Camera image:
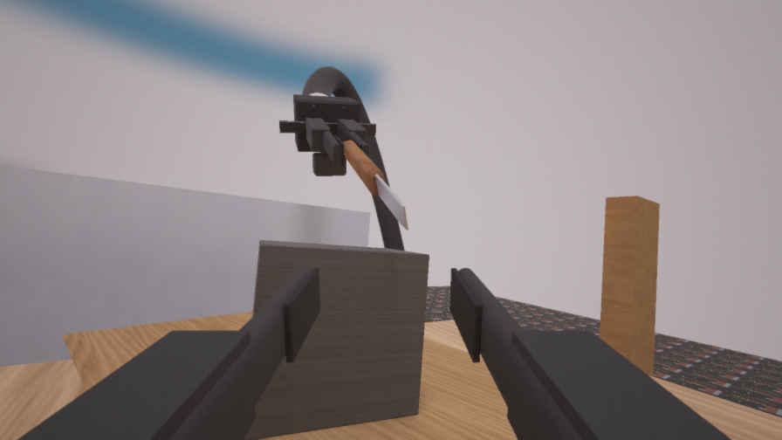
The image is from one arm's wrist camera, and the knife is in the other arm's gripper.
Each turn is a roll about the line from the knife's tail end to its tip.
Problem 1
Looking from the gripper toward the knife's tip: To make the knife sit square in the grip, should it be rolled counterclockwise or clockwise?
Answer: Counterclockwise
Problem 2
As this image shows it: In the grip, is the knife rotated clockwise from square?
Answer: No
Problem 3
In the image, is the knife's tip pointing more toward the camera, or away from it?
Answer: Toward
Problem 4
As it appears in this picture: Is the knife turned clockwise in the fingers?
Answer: No
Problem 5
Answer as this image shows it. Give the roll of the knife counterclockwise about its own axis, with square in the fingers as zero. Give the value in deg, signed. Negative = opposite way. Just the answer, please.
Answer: 15
